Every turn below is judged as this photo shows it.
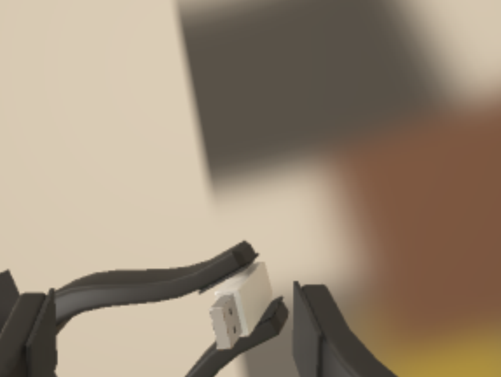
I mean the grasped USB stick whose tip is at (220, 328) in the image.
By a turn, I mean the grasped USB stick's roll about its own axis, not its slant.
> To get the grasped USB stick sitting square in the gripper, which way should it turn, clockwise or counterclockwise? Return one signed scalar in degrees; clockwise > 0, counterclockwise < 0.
-18
